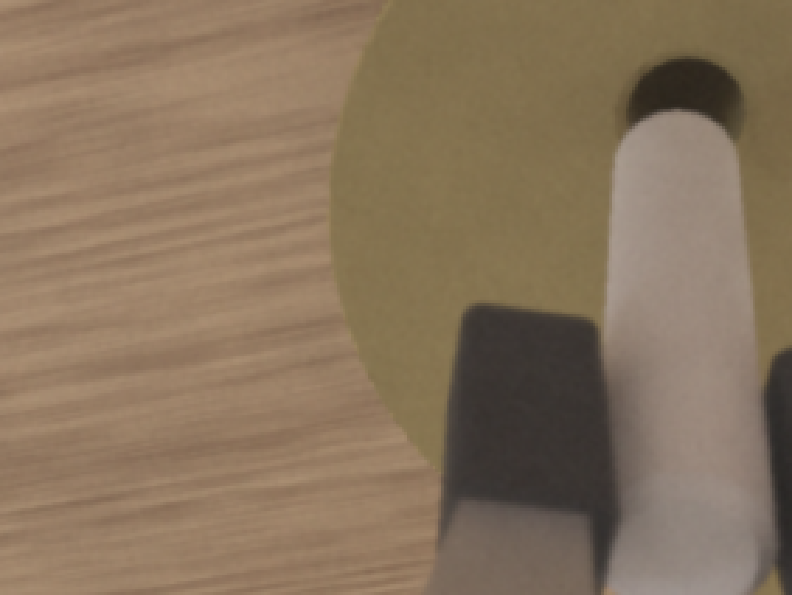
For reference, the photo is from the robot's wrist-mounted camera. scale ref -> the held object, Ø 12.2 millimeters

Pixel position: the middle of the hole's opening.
(686, 118)

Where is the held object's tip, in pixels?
(675, 163)

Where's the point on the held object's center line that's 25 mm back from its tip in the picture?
(678, 284)

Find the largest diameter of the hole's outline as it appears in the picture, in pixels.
121 px

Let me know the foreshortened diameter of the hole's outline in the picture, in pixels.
112 px

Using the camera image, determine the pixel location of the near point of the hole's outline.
(681, 61)

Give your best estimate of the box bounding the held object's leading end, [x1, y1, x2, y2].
[627, 118, 724, 206]

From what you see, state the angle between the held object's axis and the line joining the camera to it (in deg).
24°

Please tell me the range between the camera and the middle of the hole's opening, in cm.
16.2 cm

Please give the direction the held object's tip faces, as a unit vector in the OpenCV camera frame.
[0.09, -0.51, 0.86]

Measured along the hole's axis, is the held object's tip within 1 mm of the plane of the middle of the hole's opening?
No

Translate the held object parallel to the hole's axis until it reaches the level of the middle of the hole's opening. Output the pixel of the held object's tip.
(673, 136)

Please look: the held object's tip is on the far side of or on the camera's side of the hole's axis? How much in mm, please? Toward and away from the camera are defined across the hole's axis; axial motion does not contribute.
Far side, 1.9 mm

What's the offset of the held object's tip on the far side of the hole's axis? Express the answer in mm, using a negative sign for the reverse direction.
1.9

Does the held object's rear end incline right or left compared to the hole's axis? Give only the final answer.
Left

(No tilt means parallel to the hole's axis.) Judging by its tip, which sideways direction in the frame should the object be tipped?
Left

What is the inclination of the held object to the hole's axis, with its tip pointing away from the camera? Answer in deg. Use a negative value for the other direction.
-2

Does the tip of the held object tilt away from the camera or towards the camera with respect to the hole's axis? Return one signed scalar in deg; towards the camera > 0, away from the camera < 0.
2

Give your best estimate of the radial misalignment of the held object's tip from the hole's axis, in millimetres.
2.4 mm

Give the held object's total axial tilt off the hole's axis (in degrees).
3°
